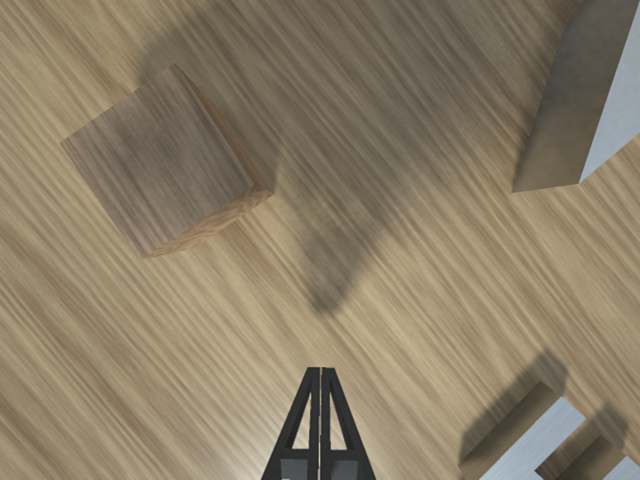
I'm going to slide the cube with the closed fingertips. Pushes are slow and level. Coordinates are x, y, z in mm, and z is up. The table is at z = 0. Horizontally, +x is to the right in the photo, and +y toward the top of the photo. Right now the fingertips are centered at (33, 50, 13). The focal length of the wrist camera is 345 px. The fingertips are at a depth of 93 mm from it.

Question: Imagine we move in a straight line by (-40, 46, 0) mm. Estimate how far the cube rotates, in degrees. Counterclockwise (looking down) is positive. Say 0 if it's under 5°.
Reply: -30

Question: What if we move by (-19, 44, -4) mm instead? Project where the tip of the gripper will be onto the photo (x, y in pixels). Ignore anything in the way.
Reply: (250, 211)

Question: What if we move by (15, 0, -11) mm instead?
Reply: (370, 356)

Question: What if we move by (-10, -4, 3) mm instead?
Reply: (284, 392)
